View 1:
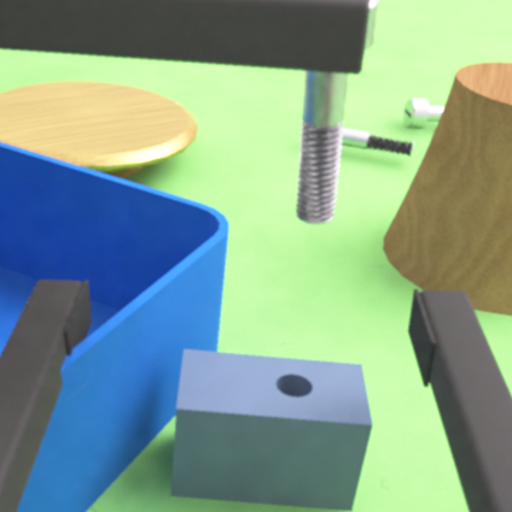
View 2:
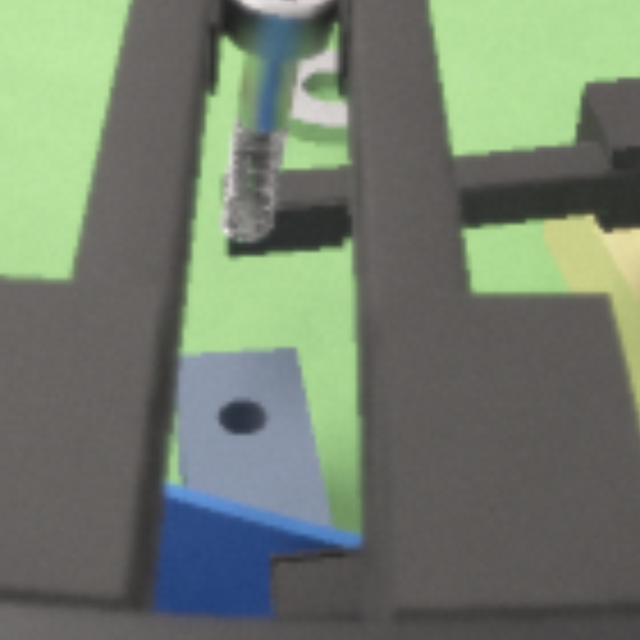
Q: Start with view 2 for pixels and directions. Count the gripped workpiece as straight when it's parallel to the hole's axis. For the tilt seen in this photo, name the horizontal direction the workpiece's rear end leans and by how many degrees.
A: Right, 6°
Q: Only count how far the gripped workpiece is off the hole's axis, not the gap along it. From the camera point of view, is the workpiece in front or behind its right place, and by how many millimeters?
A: In front, 1.5 mm
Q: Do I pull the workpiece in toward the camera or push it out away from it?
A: Push it out away from the camera, 1.5 mm.
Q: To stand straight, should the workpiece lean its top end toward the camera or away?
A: away
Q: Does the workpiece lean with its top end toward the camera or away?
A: toward
